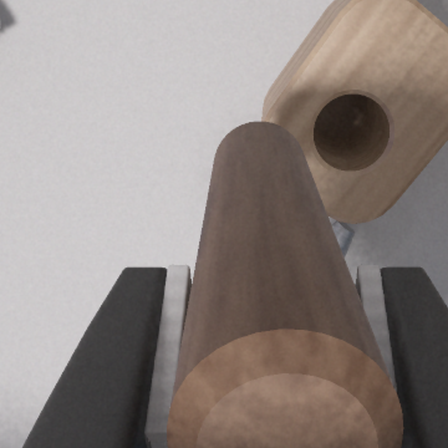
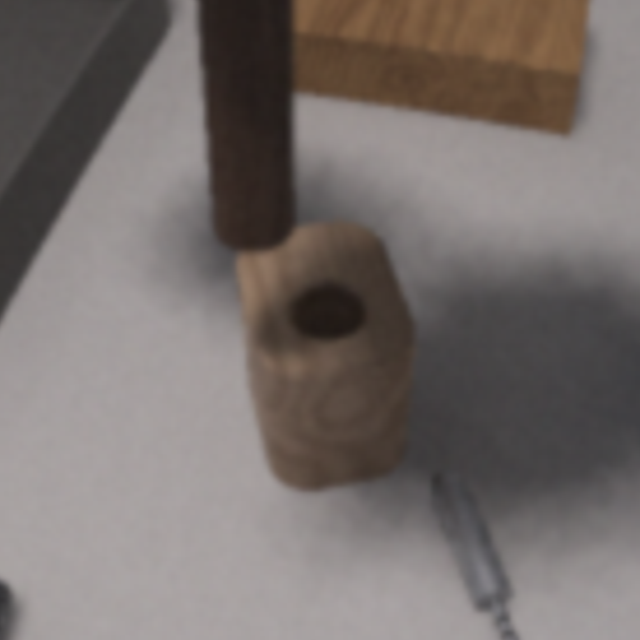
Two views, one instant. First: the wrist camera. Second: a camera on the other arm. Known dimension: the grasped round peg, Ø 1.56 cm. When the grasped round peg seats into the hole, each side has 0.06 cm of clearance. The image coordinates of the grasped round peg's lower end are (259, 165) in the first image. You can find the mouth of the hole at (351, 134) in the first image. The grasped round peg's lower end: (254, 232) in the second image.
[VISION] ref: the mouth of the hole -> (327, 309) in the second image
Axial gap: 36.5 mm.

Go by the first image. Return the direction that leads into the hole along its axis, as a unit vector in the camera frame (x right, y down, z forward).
[0.00, -0.40, 0.92]
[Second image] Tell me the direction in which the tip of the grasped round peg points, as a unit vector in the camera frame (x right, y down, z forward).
[0.00, 0.66, 0.75]
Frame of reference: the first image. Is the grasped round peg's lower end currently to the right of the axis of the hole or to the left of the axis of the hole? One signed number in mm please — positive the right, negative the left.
-19
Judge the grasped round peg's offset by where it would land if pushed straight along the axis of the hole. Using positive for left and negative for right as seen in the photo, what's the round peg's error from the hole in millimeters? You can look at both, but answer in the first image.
+19 mm
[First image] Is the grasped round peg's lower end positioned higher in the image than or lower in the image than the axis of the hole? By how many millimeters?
Higher, 1 mm
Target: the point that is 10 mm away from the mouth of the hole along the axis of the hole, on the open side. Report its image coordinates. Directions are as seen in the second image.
(327, 277)
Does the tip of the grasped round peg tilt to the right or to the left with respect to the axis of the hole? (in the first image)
Left
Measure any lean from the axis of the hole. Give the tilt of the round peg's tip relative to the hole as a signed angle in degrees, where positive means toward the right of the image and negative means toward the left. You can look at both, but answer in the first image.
-2°
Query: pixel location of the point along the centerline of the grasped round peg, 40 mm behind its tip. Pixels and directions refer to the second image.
(247, 50)
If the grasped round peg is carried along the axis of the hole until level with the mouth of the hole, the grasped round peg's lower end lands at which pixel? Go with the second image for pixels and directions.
(264, 358)
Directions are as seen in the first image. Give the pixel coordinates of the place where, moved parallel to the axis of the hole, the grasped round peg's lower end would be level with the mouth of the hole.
(262, 129)
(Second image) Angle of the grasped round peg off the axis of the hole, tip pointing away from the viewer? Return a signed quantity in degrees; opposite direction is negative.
-2
